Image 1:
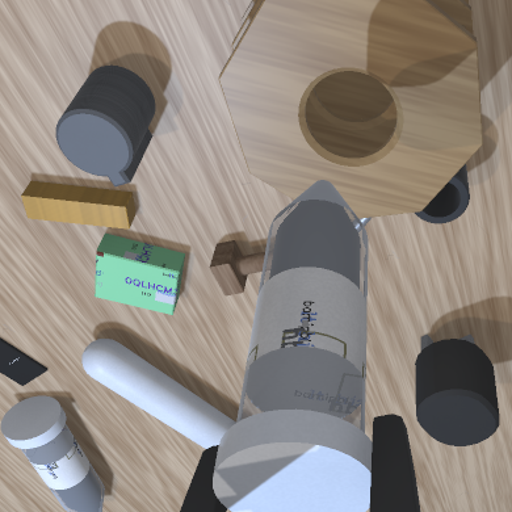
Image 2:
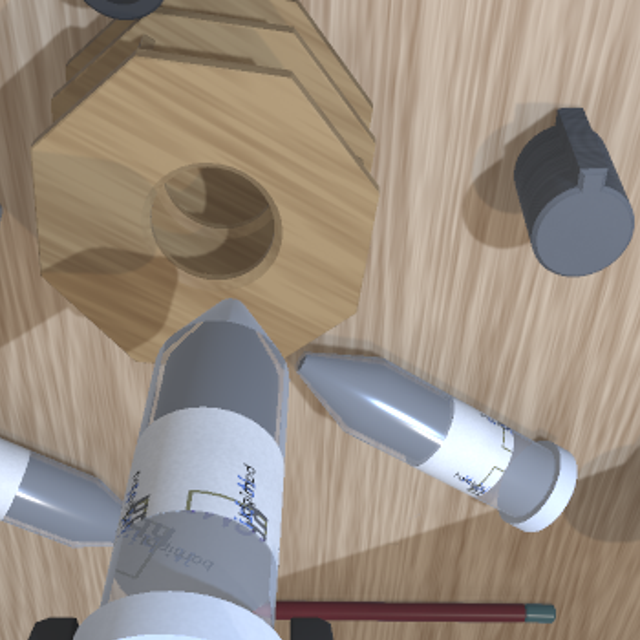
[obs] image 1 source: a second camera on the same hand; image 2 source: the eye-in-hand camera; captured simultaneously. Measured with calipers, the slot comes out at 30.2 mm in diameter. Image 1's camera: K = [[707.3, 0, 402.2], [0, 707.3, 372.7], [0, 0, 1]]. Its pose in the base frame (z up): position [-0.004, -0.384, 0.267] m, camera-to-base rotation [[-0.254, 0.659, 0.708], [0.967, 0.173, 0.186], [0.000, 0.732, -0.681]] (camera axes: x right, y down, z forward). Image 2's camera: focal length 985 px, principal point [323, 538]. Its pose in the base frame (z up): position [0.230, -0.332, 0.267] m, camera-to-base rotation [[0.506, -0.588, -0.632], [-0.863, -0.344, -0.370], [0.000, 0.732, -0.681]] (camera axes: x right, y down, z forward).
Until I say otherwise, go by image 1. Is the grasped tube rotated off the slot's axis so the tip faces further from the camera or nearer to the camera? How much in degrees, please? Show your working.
Tip at [323, 189]
50 mm back along its center line: [312, 306]
If it were straight, that would be at [307, 302]
The difference has a component of 3.5 px further from the camera
At about 3.02 px/mm, that's 3.5 / 3.02 = 1.2 mm
Its tail end leans asin(1.2 / 50) = 1° that way, so its tip points nearer to the camera
=> 1° nearer
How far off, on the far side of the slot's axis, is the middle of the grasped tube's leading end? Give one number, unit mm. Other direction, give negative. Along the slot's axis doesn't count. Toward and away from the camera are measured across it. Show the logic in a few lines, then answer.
Image 1: tip at [323, 189], slot at [351, 119]
Image 2: tip at [231, 311], slot at [212, 230]
Let g be the gap along the axis, d the offset away from image 1's camera, and s the offset to the right in image 1
s ≈ -5.9 mm
In image 1 it looks 20.4 mm out along the axis: 0.46 g + 0.89 d + 0.02 s = 20.4
In image 2 it looks 15.9 mm out along the axis: 0.5 g - 0.84 d - 0.2 s = 15.9
Solving: g = 36.5 mm, d = 4.2 mm
=> 4.2
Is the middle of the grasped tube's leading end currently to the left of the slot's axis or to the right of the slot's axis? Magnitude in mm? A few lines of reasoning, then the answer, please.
Tip at [323, 189], slot at [351, 119]
Gap along the axis ≈ 36.2 mm
Pushed straight in, it lands at [331, 128]
Its miss has a component of 18.0 px to the left
Scale that way ≈ 3.08 px/mm
Offset = 18.0 / 3.08 = 5.8 mm
=> 5.8 mm left
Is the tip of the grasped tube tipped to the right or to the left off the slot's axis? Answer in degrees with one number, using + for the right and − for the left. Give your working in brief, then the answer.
Tip at [323, 189]
50 mm back along its center line: [312, 306]
If it were straight, that would be at [307, 302]
The difference has a component of 5.1 px to the right
At about 4.09 px/mm, that's 5.1 / 4.09 = 1.2 mm
Its tail end leans asin(1.2 / 50) = 1° that way, so its tip points to the left
=> -1
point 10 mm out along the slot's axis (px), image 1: [349, 135]
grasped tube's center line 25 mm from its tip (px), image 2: [221, 381]
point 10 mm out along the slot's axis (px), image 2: [208, 252]
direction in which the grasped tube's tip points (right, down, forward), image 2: [0.01, -0.71, 0.70]
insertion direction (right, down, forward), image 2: [0.00, -0.73, 0.68]
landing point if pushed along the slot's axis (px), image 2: [241, 225]
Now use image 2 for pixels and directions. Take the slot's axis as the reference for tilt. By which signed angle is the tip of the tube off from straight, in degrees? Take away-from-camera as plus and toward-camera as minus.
+2°
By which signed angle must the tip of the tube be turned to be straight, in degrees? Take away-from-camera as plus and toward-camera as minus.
-2°
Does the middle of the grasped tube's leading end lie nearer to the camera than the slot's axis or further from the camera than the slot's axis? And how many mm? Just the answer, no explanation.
2.5 mm nearer
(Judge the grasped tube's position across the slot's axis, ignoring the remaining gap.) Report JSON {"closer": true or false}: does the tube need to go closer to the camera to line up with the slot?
{"closer": false}
